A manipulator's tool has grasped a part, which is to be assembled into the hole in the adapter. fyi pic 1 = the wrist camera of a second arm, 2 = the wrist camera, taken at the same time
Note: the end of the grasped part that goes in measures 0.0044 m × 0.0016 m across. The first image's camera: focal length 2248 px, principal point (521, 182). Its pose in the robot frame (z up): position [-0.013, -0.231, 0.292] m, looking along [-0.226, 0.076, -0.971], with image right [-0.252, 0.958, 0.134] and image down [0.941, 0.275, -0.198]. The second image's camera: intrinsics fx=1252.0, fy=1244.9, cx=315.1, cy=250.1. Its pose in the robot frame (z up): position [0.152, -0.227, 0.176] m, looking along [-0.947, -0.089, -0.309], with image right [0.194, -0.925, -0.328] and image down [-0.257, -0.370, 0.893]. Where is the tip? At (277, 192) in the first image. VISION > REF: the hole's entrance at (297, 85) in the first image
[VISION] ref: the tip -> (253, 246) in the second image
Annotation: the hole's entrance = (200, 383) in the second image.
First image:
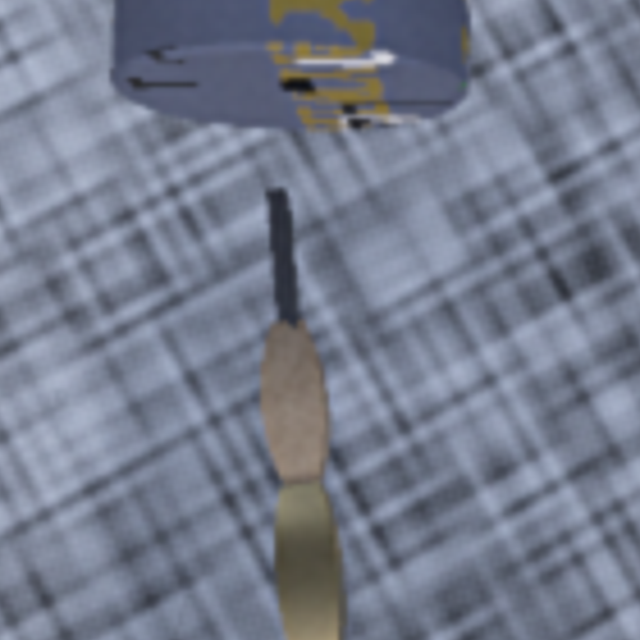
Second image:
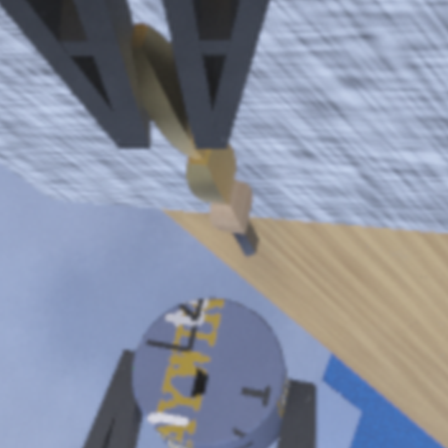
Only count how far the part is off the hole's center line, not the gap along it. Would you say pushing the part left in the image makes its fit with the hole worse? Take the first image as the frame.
Yes

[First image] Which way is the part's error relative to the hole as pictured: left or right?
Left

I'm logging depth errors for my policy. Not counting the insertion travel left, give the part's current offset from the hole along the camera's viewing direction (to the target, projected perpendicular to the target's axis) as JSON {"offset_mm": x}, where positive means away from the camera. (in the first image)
{"offset_mm": 24.5}

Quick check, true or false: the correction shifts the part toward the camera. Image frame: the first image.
True

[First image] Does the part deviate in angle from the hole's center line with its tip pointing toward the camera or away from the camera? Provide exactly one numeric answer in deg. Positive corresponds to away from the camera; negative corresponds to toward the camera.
1

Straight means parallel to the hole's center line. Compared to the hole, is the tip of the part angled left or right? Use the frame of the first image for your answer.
Left.

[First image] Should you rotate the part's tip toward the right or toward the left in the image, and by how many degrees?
Toward the right, 7°

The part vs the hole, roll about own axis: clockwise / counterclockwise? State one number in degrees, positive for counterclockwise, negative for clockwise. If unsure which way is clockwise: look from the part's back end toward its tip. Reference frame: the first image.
-1
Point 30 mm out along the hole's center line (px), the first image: (283, 519)
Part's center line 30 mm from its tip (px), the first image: (310, 569)
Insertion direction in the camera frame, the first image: [0.01, -0.98, 0.19]
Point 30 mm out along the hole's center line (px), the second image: (174, 331)
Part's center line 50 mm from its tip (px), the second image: (178, 107)
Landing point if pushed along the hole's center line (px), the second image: (254, 252)
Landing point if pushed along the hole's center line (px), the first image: (278, 155)

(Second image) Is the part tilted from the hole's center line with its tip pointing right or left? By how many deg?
Right, 6°

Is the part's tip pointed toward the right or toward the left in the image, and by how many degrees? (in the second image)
Toward the right, 6°

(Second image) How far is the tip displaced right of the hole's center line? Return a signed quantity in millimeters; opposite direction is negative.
15.6

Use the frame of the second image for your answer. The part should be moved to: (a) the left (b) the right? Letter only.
a
